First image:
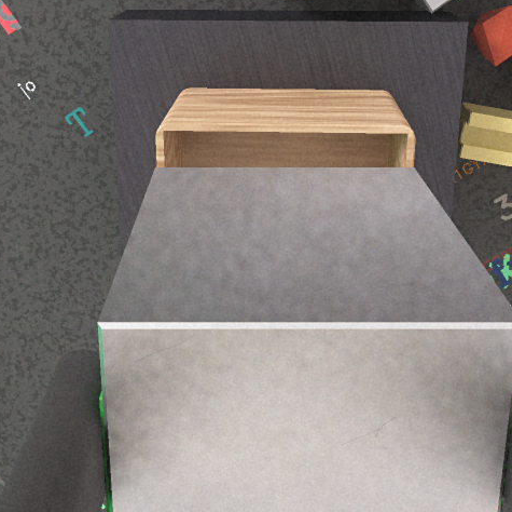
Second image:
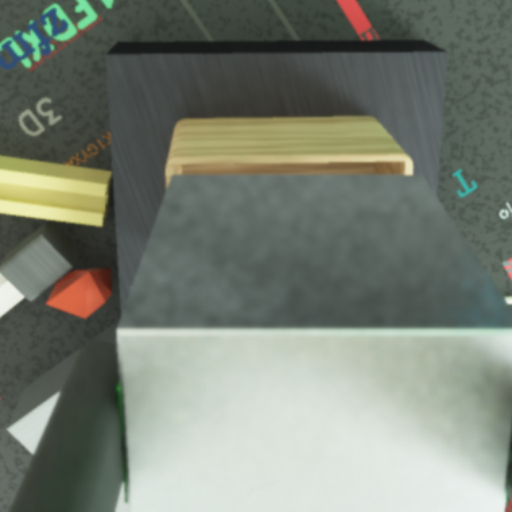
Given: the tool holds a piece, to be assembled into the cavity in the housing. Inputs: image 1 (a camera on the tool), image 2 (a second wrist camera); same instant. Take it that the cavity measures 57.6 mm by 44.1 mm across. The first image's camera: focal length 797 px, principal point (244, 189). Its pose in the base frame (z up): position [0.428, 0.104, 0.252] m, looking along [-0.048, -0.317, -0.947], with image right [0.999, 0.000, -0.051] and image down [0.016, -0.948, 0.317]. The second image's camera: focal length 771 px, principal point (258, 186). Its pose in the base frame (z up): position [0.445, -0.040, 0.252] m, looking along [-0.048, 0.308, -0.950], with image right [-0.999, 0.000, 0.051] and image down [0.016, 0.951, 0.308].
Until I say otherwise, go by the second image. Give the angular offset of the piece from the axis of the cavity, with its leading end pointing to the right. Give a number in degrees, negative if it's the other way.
3
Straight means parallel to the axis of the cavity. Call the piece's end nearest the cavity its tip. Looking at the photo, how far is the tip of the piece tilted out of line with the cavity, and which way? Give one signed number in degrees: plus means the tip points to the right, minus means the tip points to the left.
3°
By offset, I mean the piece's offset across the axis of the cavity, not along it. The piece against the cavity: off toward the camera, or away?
toward the camera
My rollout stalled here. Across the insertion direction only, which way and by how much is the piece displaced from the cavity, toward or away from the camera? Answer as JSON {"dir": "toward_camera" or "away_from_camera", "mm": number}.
{"dir": "toward_camera", "mm": 3}
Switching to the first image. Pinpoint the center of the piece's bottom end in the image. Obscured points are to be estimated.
(283, 257)
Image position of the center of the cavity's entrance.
(283, 219)
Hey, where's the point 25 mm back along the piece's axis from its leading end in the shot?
(288, 307)
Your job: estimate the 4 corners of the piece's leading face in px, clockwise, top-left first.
(158, 169), (410, 169), (399, 338), (164, 338)
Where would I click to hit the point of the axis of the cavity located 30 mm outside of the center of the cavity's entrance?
(282, 270)
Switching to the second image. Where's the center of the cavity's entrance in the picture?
(289, 245)
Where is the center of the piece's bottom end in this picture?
(295, 260)
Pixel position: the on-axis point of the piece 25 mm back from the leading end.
(300, 310)
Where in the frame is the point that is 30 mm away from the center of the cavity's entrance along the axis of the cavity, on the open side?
(301, 297)
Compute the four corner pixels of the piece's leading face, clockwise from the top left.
(175, 176), (418, 176), (407, 339), (180, 339)
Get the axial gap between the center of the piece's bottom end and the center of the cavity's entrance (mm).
16
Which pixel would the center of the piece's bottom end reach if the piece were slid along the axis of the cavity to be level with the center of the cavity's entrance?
(289, 235)
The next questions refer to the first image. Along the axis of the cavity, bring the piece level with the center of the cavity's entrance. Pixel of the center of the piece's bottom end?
(283, 230)
